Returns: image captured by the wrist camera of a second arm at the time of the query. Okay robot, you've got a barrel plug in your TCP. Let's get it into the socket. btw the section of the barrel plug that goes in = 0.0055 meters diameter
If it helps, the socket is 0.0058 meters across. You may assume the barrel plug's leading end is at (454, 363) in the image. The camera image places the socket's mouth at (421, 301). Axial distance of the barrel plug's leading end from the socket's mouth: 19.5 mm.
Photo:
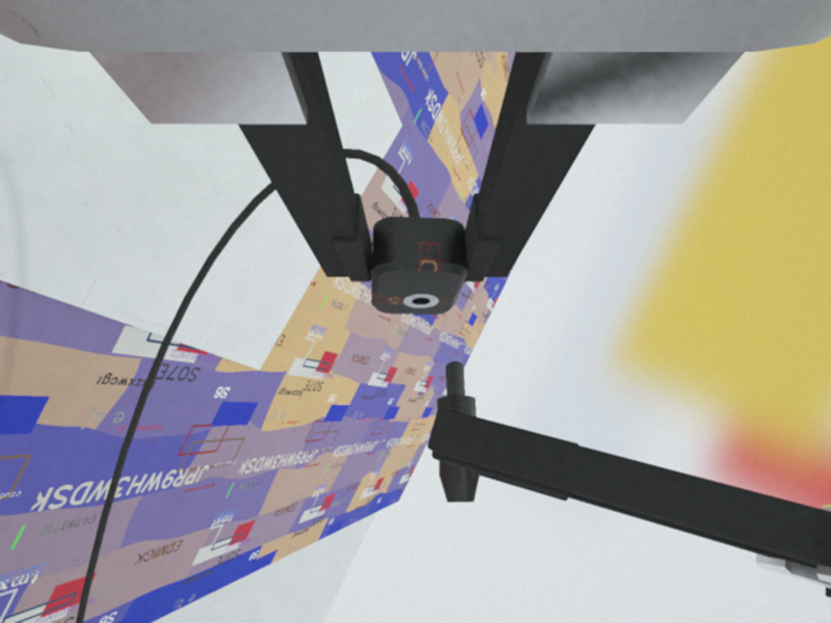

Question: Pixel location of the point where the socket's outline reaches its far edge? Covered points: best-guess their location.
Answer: (421, 304)
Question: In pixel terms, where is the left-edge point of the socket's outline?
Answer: (411, 301)
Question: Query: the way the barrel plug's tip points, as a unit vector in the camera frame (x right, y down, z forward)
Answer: [-0.02, -0.93, 0.38]
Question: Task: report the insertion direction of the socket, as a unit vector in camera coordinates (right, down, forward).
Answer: [-0.02, -0.93, 0.38]
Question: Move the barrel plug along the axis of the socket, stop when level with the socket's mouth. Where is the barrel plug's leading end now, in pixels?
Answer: (451, 303)
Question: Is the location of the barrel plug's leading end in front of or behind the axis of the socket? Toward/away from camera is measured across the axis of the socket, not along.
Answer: Behind
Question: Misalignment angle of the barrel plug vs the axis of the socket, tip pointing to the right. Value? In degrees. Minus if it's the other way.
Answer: 0
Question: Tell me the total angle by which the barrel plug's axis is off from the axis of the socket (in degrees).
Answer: 0
